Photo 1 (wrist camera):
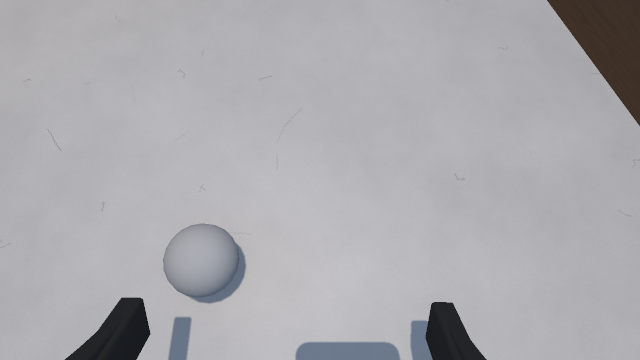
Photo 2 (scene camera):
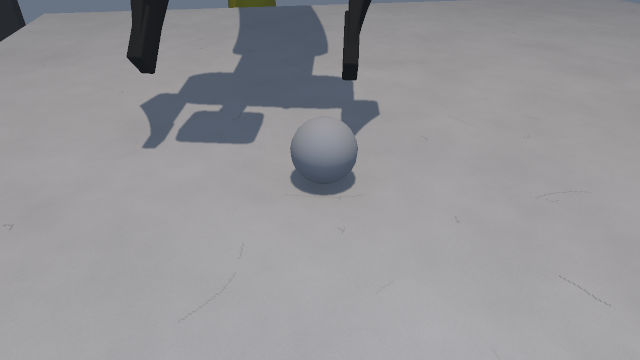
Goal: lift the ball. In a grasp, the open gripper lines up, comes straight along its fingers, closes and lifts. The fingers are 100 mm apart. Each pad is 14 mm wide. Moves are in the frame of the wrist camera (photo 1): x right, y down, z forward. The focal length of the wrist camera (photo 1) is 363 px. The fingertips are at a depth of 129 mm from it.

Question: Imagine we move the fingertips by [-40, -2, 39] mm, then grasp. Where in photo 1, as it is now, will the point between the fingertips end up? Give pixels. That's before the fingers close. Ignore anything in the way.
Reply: [208, 282]

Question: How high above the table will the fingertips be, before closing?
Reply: 12 mm

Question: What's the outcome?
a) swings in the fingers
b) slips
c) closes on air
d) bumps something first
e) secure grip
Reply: e
